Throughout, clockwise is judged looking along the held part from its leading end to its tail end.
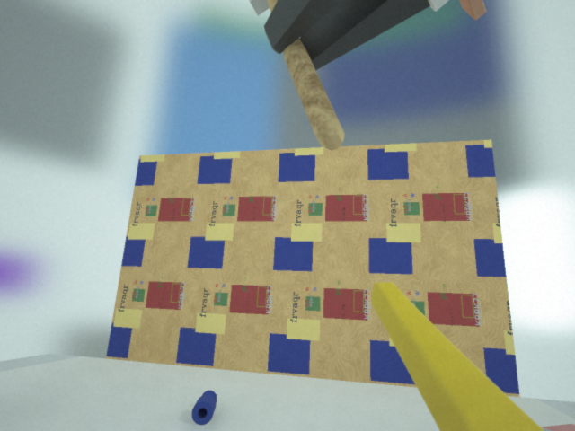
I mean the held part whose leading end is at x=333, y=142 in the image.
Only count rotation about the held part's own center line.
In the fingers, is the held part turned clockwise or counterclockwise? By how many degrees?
clockwise, 16 deg
